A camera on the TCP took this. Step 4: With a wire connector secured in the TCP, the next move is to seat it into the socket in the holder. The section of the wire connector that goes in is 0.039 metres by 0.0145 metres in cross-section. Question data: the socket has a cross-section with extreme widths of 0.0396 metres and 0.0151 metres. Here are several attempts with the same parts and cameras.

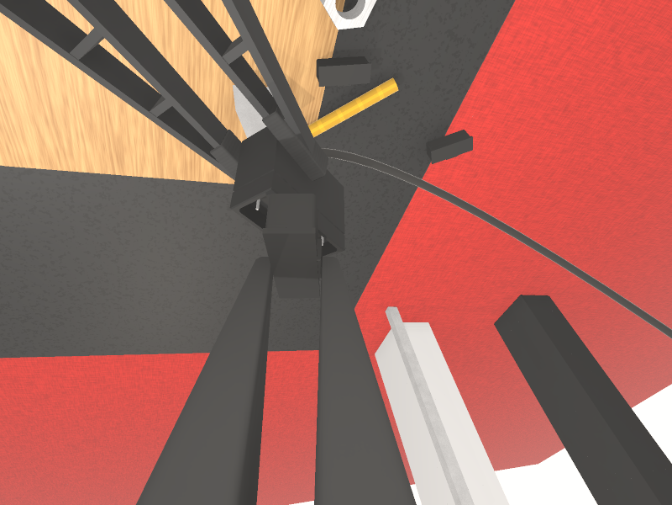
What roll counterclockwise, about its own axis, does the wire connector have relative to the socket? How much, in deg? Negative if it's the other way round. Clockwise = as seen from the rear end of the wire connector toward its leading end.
-34

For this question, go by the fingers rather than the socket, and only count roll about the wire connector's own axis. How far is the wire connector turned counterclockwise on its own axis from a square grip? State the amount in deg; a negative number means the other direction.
0

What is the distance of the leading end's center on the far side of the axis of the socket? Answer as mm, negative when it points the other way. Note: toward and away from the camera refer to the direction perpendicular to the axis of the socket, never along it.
-5.3
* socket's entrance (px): (291,231)

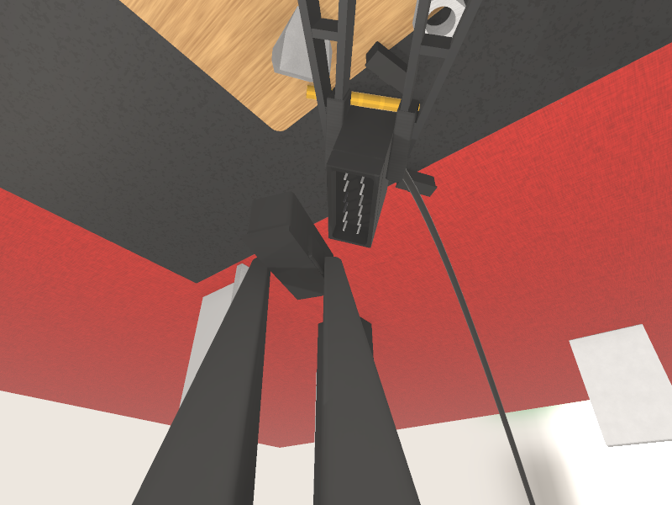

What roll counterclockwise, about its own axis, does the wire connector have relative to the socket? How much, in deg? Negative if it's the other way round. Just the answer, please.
19

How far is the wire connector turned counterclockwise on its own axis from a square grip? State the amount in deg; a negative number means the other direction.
19

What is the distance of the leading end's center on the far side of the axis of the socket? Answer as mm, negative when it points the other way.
-2.2
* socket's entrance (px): (350,211)

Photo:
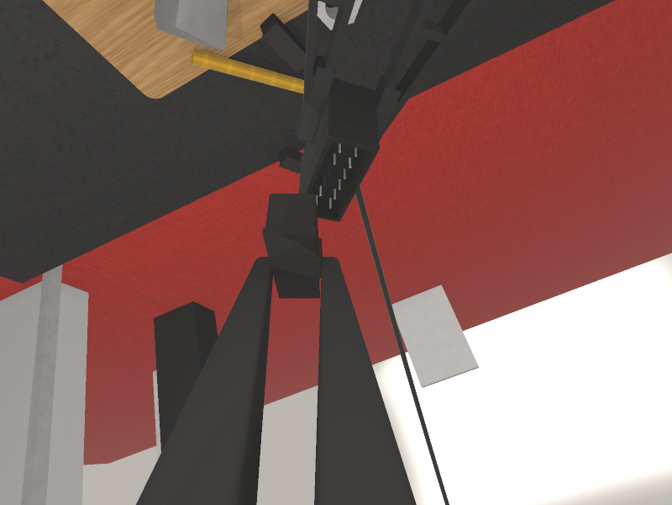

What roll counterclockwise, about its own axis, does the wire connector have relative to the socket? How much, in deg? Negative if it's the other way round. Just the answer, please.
18

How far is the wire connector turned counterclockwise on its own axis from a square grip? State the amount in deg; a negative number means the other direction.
0
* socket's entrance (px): (334,185)

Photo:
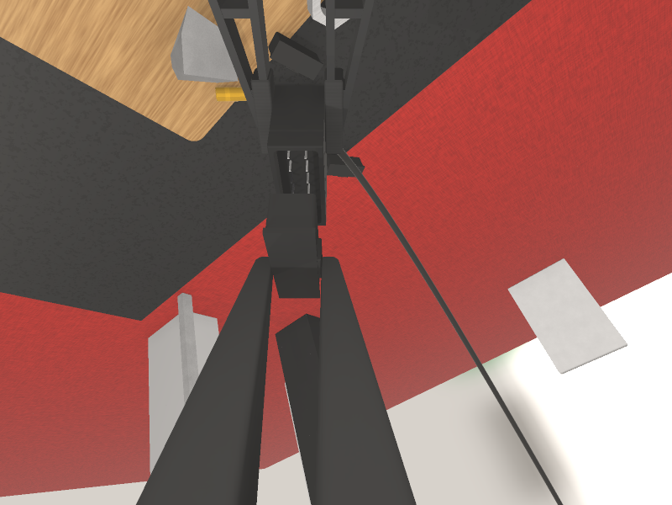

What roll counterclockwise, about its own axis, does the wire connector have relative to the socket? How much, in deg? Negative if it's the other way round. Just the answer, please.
0

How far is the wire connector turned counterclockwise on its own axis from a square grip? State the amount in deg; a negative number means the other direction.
0

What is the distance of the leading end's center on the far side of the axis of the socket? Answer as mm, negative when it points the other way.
0.0
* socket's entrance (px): (299,191)

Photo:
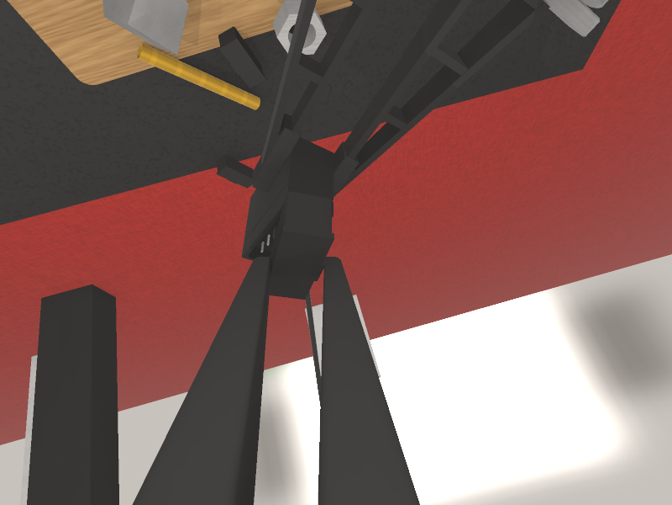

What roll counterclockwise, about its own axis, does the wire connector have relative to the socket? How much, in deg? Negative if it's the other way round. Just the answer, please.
16

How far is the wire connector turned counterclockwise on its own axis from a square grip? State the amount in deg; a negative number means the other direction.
-16

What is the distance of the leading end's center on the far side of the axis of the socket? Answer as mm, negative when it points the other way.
-15.3
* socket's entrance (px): (284,239)

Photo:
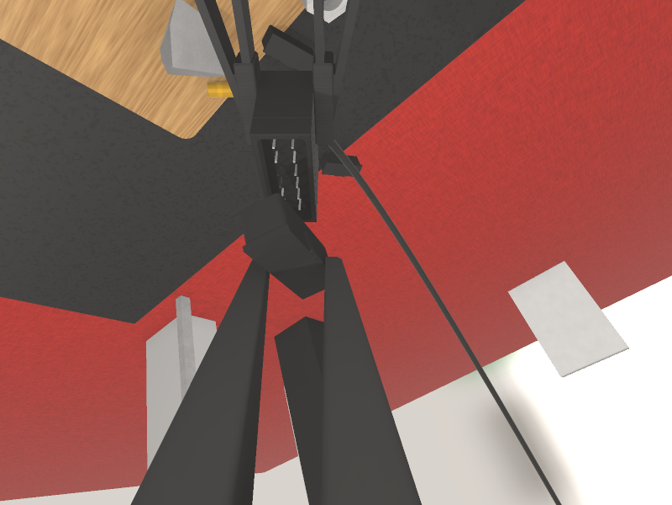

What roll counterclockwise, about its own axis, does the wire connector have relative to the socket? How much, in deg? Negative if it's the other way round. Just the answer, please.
21

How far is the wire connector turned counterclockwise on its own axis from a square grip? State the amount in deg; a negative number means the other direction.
21

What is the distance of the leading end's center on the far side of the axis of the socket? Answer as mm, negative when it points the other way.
9.5
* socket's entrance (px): (287,184)
